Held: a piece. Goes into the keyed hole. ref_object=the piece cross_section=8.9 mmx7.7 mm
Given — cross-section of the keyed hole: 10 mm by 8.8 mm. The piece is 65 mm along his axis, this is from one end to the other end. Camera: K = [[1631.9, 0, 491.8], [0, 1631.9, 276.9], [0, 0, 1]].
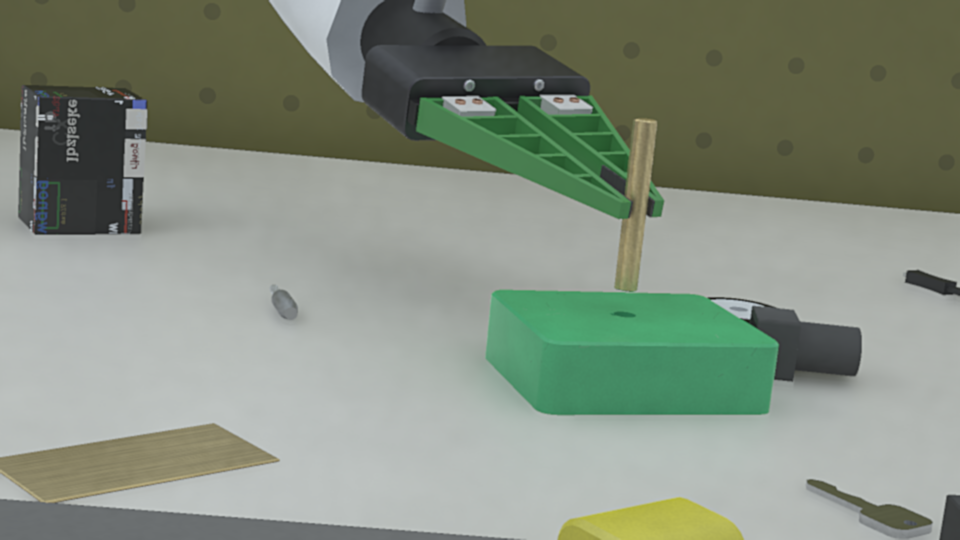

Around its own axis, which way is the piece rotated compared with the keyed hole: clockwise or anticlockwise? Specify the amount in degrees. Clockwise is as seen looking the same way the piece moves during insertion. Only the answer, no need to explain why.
0°
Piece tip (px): (627, 289)
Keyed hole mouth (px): (624, 314)
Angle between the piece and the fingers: 80°
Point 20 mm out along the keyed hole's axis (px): (630, 263)
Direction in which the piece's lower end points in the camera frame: [-0.09, 0.97, 0.22]
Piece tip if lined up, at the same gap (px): (627, 289)
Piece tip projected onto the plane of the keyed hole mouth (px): (624, 314)
